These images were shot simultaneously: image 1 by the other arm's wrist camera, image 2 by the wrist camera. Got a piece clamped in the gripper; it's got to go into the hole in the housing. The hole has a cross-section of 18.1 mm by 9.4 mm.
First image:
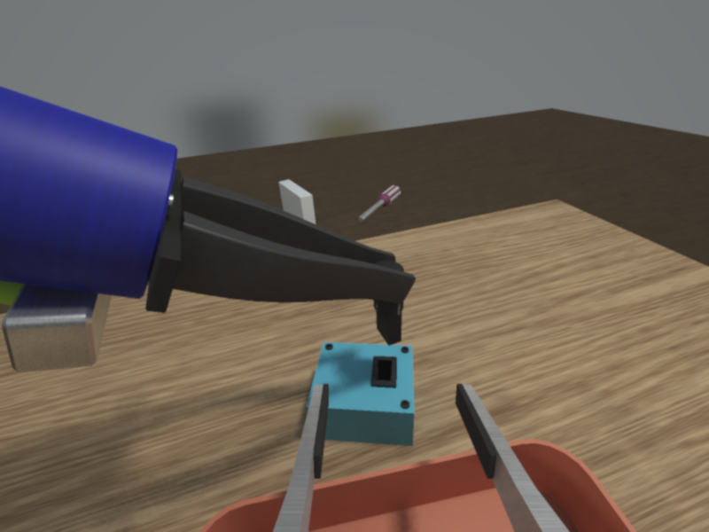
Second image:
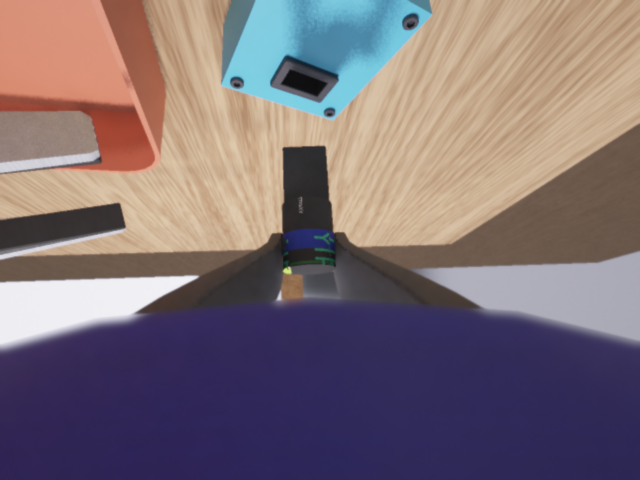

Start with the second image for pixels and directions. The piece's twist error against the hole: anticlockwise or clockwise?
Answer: The twist error is anticlockwise.

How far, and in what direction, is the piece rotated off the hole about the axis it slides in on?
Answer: 28.3 degrees counterclockwise

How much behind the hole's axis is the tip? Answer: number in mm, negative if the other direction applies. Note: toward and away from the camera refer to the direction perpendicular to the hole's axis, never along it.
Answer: 3

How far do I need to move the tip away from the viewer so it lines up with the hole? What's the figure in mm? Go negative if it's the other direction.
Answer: -3

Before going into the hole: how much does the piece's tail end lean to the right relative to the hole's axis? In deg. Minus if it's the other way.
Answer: 0.0

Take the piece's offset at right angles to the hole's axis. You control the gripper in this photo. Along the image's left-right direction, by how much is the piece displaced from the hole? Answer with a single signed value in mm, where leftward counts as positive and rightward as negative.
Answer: +1 mm

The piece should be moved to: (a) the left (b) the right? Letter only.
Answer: b
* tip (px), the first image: (388, 335)
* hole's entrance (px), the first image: (384, 369)
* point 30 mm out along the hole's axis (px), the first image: (383, 336)
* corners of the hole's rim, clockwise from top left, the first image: (378, 359), (391, 360), (390, 380), (376, 379)
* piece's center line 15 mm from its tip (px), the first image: (388, 317)
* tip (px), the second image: (304, 151)
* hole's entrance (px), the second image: (304, 83)
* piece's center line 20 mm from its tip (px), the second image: (306, 196)
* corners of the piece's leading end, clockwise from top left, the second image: (283, 146), (324, 145), (324, 156), (284, 157)
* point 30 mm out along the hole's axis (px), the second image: (307, 144)
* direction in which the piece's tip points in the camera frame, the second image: [-0.05, -0.95, 0.29]
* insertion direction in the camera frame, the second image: [-0.05, -0.95, 0.29]
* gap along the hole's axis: 31 mm
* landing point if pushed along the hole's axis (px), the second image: (301, 88)
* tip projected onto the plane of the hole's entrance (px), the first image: (389, 369)

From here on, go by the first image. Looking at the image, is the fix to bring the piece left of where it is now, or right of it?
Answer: The fix is to bring it left.
